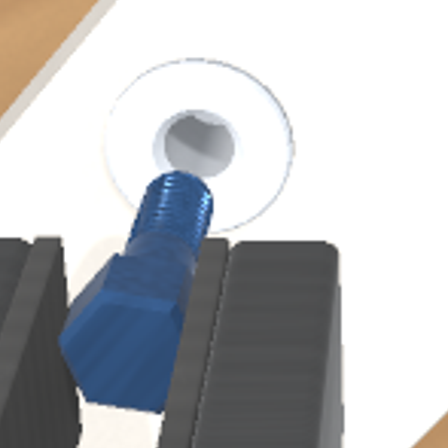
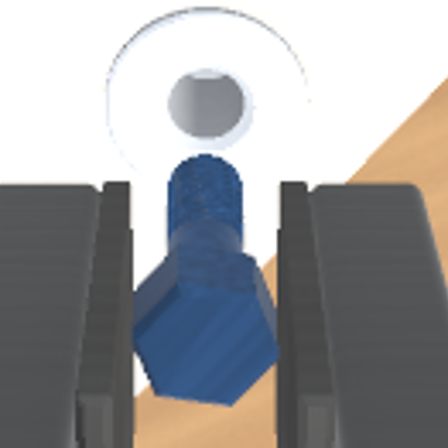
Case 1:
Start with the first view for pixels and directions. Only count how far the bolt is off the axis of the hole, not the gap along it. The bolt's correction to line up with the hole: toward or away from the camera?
Away
